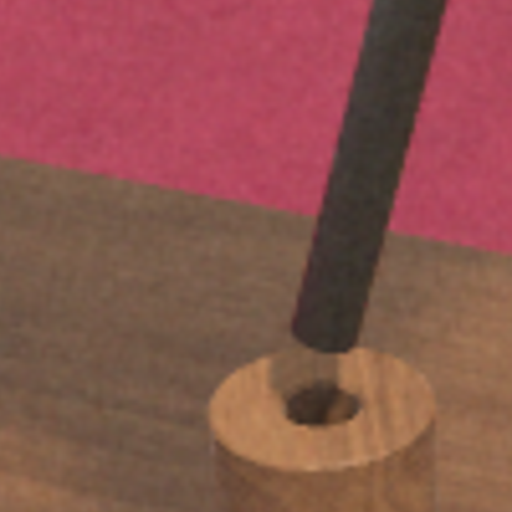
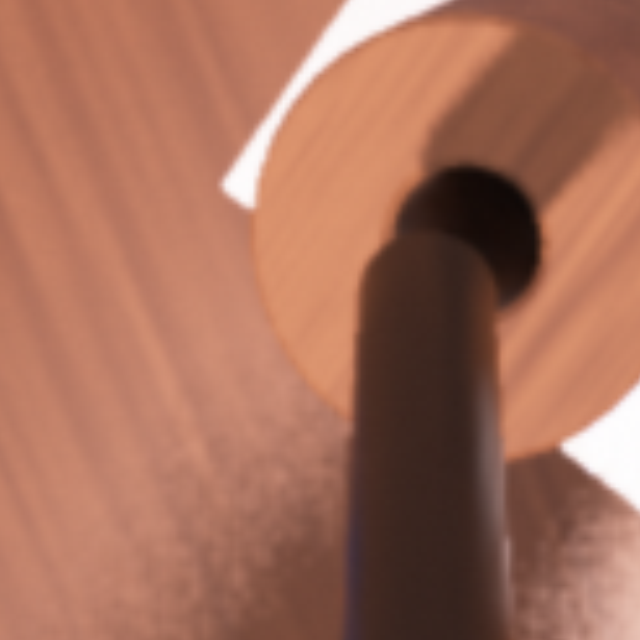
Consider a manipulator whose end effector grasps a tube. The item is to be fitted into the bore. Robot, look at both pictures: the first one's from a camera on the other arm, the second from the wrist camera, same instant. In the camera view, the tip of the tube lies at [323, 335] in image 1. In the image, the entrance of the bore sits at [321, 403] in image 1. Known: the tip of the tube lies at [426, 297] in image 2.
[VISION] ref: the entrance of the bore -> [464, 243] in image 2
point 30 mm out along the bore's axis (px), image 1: [301, 124]
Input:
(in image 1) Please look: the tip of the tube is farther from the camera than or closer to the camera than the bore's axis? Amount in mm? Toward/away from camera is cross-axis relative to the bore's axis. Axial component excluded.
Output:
closer, 1.0 mm
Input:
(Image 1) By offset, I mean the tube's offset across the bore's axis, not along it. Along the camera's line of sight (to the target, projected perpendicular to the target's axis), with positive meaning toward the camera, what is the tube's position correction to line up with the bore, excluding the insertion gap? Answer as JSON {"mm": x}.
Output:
{"mm": -1.0}
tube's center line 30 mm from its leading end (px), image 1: [397, 51]
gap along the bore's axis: 8.2 mm
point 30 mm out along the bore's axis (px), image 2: [307, 364]
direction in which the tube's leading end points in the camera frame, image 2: [0.00, -0.46, 0.89]
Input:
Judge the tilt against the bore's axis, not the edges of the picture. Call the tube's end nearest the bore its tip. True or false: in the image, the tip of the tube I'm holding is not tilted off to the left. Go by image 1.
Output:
False
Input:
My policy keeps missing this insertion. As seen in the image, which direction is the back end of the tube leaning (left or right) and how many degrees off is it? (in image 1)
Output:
Right, 16 degrees
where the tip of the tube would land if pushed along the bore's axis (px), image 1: [328, 407]
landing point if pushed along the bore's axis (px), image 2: [464, 267]
